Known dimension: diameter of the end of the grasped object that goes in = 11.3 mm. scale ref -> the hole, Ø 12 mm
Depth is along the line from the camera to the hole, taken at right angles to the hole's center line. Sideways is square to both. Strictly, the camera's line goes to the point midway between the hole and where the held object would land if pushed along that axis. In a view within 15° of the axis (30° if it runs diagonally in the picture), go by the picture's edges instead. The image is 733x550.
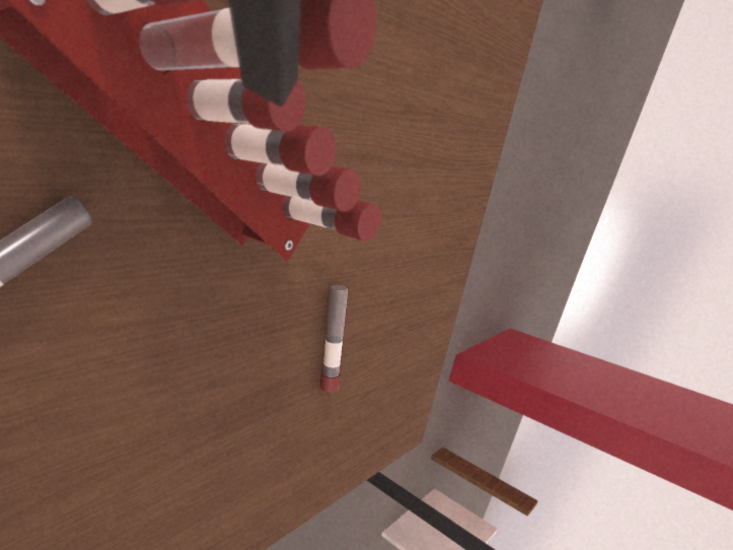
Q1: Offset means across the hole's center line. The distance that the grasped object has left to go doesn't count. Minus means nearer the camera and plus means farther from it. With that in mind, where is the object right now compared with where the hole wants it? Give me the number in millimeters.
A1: -1.2 mm
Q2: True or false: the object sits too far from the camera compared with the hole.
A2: False
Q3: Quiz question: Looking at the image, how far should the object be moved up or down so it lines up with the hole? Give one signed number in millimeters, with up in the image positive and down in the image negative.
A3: -0.7 mm
